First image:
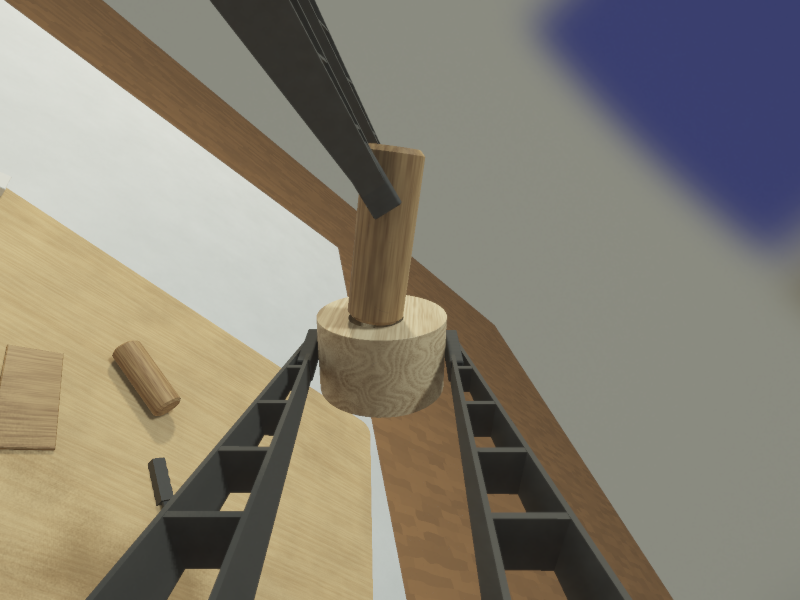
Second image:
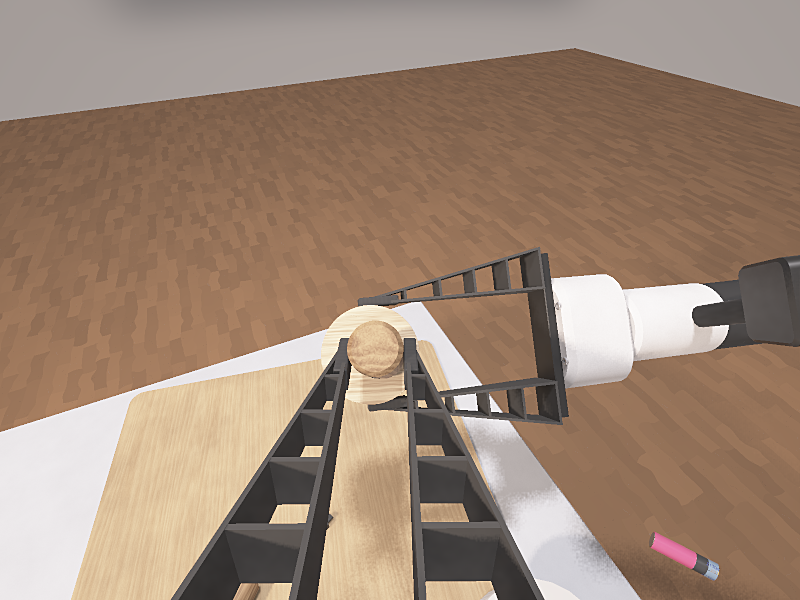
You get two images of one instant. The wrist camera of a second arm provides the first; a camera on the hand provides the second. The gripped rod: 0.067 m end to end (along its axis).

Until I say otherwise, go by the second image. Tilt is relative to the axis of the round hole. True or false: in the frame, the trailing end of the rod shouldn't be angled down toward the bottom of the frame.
False
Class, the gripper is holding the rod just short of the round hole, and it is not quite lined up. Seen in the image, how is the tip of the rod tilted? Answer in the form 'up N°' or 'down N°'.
down 7°
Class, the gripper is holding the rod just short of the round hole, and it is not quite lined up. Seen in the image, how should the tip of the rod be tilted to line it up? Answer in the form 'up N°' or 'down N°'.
up 7°
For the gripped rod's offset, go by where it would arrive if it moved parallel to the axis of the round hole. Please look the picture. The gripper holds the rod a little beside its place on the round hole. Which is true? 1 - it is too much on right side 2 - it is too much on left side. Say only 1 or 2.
1
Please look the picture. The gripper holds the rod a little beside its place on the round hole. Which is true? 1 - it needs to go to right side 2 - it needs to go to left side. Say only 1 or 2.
2
